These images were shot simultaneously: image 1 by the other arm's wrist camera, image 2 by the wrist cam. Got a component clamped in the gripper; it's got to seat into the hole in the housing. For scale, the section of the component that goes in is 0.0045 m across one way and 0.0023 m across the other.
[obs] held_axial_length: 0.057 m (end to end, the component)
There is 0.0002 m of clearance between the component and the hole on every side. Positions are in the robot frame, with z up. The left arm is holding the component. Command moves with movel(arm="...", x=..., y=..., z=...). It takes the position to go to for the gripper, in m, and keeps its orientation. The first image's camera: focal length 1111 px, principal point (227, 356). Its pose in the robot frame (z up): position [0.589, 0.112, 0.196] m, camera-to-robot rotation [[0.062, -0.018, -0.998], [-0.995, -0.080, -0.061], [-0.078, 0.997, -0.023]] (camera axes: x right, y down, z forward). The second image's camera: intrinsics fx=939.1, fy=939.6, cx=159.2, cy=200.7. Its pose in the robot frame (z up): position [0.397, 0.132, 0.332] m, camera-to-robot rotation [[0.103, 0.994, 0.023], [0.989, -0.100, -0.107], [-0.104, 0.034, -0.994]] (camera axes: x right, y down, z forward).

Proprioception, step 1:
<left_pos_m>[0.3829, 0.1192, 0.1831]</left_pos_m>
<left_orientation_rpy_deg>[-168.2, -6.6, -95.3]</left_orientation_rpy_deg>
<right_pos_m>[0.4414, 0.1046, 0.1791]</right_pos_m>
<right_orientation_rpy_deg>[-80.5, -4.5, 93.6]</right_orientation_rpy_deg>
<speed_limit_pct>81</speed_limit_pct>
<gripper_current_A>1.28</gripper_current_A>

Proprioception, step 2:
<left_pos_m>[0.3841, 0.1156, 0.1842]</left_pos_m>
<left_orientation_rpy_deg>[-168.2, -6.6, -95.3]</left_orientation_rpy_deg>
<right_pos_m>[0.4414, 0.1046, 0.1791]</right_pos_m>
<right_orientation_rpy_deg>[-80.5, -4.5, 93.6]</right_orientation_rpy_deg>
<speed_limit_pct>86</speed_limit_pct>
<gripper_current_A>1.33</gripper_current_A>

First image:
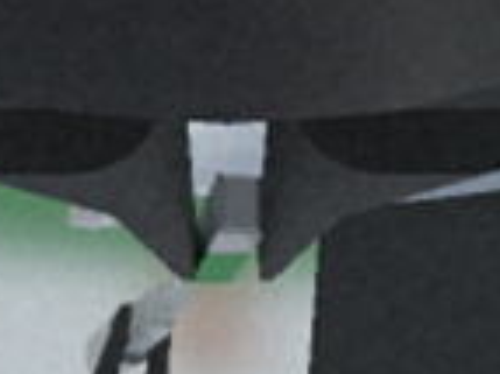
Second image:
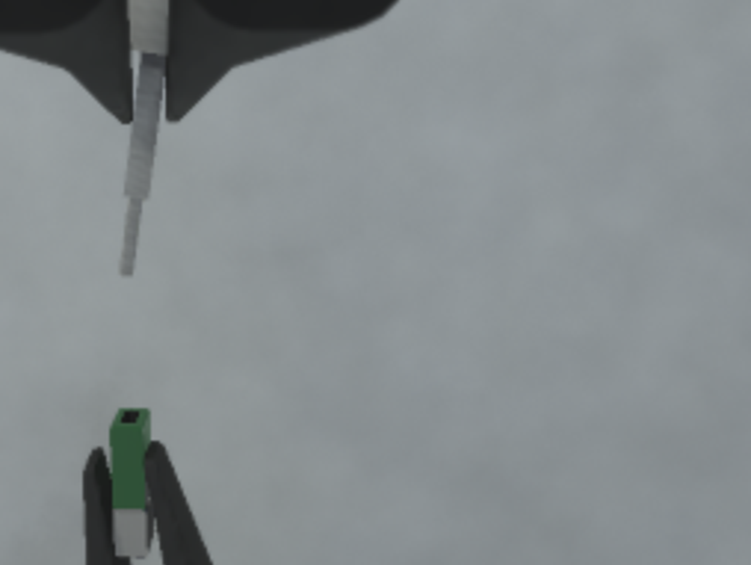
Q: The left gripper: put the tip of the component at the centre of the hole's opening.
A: movel(arm="left", x=0.4082, y=0.1134, z=0.1820)

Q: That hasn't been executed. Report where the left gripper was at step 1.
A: [0.3829, 0.1192, 0.1831]
